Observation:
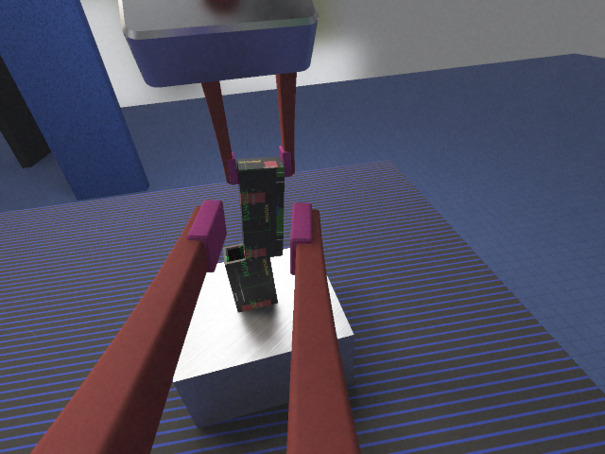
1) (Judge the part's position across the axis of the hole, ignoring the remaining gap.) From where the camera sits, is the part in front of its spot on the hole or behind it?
in front

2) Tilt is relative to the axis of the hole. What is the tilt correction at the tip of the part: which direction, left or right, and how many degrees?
Right, 7°

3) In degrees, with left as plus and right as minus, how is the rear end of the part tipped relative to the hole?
-7°

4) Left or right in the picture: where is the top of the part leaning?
Right

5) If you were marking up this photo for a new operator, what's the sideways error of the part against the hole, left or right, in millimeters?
Right, 13.6 mm

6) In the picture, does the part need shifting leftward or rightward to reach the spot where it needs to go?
It needs shifting leftward.

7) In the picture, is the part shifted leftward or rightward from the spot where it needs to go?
It's shifted rightward.

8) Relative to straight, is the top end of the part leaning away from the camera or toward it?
It leans 5 degrees toward the camera.

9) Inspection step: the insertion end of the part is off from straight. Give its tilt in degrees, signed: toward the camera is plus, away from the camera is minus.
-5°
